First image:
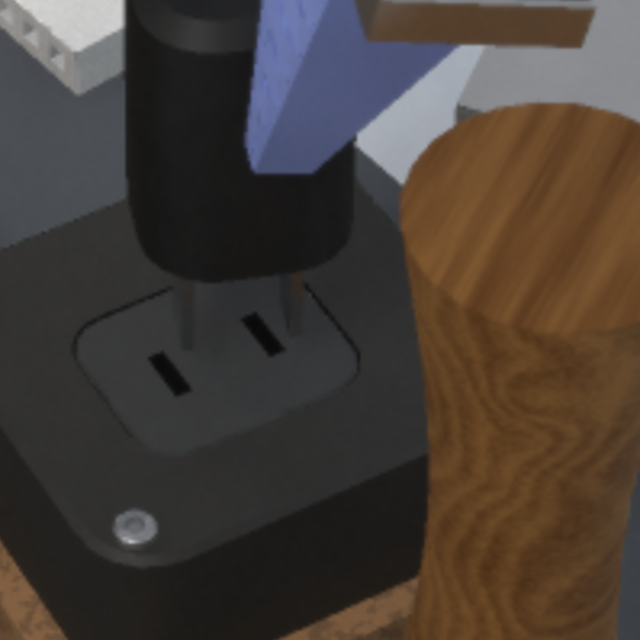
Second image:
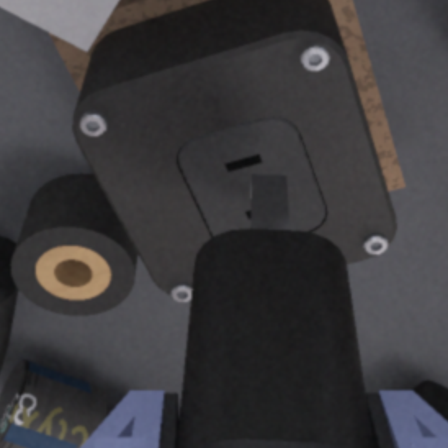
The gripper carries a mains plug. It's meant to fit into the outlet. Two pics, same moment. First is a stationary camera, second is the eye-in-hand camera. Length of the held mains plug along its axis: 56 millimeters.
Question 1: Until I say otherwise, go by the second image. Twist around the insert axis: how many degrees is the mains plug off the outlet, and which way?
19°, clockwise
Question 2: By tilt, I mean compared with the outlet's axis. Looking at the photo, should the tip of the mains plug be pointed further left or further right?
It should be pointed further left.
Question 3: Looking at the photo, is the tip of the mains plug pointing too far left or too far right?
It's pointing too far right.
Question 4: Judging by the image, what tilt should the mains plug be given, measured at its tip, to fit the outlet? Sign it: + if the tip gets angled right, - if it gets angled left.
-3°
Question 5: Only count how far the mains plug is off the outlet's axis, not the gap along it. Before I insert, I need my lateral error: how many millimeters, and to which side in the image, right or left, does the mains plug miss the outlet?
2.4 mm, right
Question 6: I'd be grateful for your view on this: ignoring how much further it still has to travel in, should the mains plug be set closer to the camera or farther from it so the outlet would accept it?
farther
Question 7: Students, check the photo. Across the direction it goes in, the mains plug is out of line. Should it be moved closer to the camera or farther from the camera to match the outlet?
Farther
